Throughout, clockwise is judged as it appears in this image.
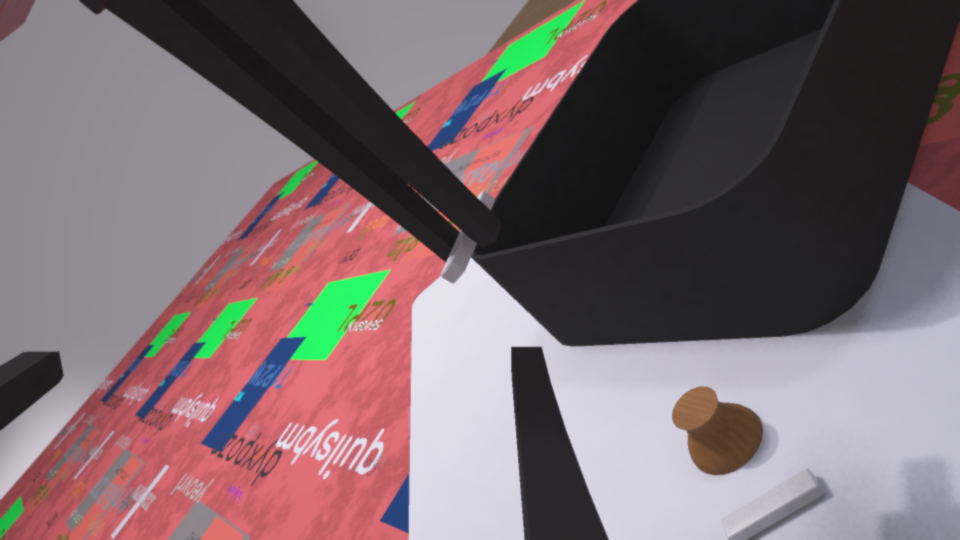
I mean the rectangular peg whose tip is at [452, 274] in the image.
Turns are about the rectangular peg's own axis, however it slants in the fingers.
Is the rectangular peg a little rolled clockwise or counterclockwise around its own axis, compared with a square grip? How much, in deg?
18.3° counterclockwise

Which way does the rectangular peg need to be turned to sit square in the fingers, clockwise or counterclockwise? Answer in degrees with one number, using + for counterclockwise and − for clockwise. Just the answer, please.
-18.3
